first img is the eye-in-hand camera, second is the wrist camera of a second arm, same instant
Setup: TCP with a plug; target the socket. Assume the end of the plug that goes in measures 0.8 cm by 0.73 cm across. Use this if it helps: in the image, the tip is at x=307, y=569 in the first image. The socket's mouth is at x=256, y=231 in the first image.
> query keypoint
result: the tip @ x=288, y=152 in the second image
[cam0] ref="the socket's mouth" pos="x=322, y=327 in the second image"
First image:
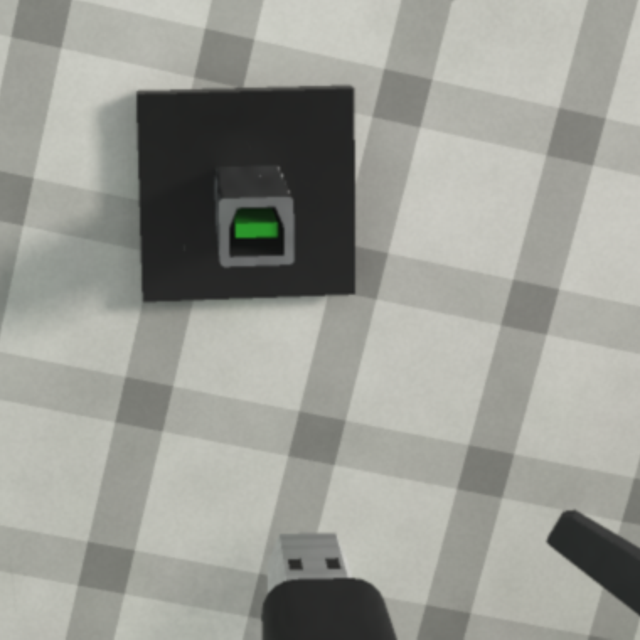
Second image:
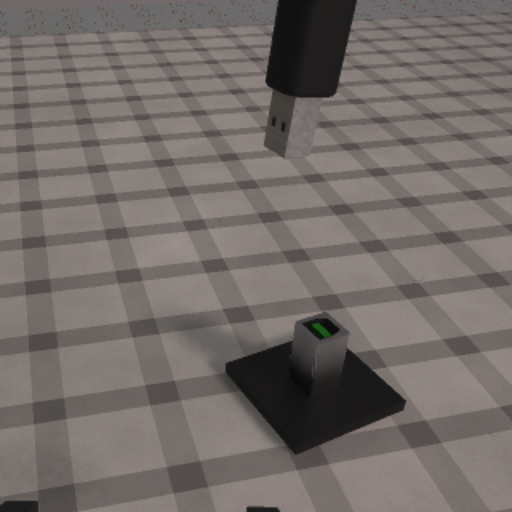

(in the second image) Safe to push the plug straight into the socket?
Not yet. Tilt the plug's tail end 5 degrees left and 6 degrees toward the camera, pivoting on its tip. Shift the plug 13.3 mm right and 11.4 mm away from the camera. Then guide it straight in.
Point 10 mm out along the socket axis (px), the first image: x=262, y=254
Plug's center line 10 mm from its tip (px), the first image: x=320, y=633
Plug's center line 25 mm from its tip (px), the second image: x=314, y=14
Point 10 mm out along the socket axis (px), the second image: x=327, y=296
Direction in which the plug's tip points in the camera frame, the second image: [-0.12, 0.79, 0.60]
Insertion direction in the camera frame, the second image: [-0.01, 0.75, 0.67]
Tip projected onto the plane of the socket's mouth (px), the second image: x=269, y=347
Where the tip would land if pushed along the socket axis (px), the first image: x=262, y=340
